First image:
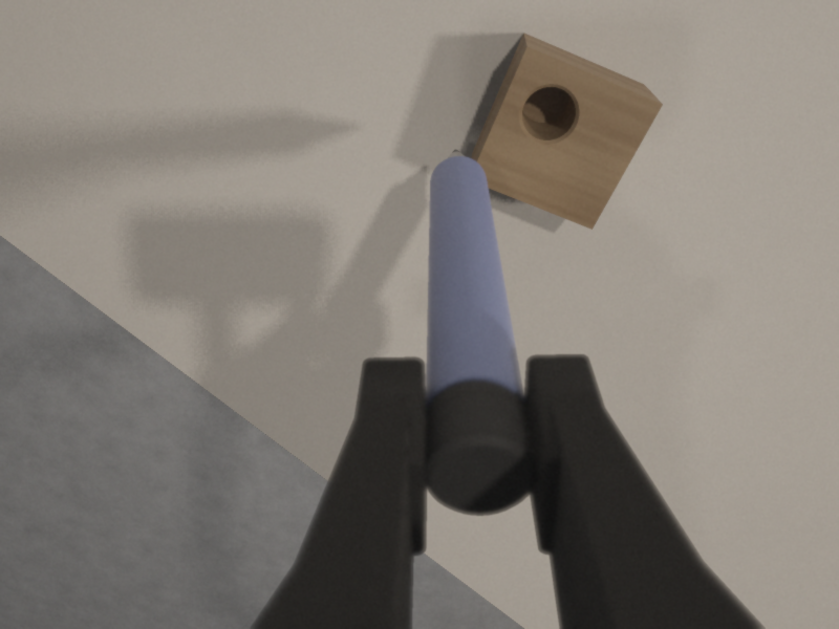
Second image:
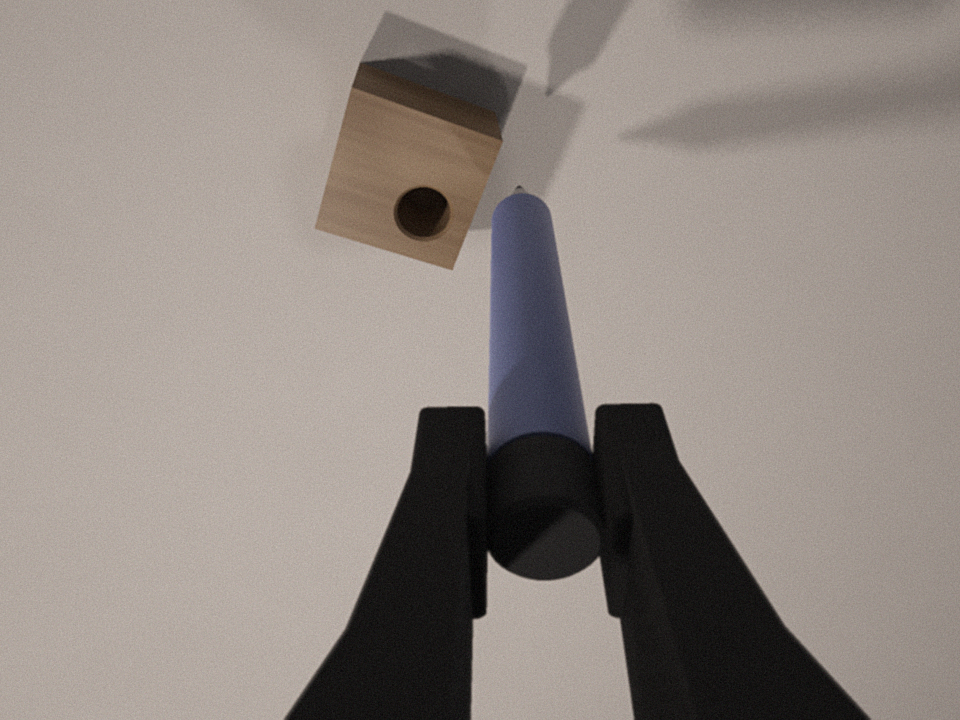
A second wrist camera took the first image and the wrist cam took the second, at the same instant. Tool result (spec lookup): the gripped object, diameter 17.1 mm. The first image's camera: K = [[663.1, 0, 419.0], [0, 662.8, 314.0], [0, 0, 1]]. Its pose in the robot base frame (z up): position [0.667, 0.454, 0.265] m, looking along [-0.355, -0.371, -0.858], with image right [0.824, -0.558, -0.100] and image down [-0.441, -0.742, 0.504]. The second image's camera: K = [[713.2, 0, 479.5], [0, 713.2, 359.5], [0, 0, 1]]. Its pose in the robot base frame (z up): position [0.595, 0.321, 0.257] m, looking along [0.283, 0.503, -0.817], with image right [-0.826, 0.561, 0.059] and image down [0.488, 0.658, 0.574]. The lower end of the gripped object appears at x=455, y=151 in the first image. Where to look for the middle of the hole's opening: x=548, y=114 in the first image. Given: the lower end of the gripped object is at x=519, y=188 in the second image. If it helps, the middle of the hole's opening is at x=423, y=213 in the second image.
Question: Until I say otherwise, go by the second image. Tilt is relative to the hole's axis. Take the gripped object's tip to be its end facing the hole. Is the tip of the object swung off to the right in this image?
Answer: Yes.
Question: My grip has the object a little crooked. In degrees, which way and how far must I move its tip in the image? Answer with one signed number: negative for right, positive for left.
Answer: 4°
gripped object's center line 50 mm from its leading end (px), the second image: x=524, y=254
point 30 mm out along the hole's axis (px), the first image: x=555, y=139
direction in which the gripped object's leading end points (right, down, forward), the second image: [0.02, -0.54, 0.84]
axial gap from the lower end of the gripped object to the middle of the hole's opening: 7.6 mm
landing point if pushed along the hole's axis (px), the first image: x=457, y=145
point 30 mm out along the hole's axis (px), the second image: x=423, y=255
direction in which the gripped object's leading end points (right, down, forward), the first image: [0.02, -0.54, 0.84]
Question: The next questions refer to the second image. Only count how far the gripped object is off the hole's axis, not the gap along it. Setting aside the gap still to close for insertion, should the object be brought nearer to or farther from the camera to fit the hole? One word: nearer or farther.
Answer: farther
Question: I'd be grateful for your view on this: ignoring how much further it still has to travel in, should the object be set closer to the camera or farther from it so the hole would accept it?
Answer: farther
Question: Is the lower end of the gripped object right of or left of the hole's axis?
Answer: right
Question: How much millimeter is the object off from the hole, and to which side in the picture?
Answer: 31.5 mm to the right
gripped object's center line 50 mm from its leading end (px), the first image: x=460, y=212
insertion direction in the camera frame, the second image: [-0.06, -0.57, 0.82]
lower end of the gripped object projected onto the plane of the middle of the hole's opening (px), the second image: x=516, y=179
